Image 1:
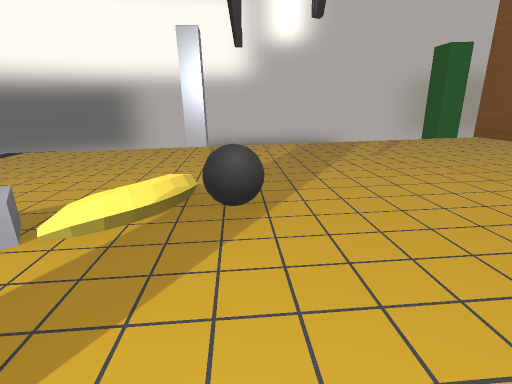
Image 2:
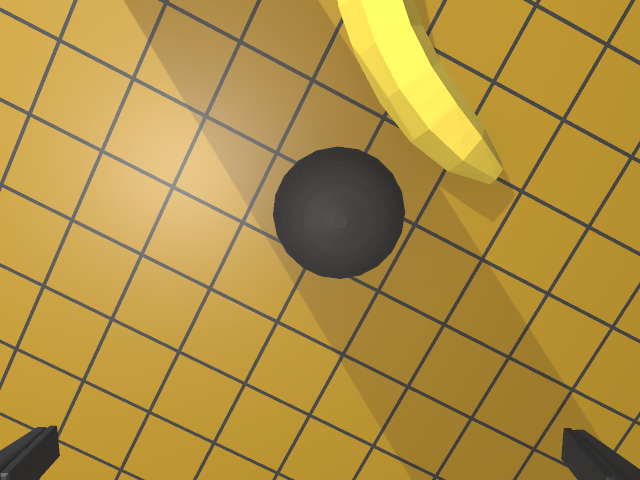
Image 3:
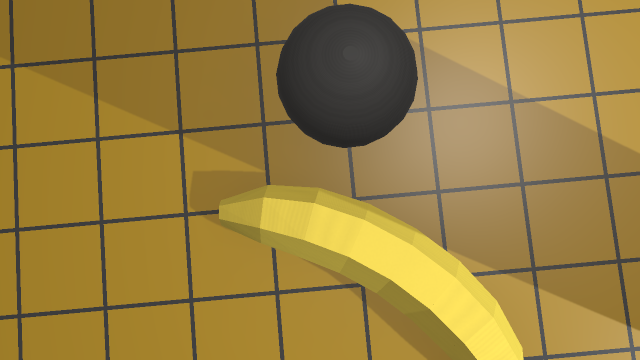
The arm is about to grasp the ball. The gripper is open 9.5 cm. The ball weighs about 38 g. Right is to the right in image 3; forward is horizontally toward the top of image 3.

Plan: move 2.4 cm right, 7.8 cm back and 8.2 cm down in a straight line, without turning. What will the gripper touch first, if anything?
Nothing
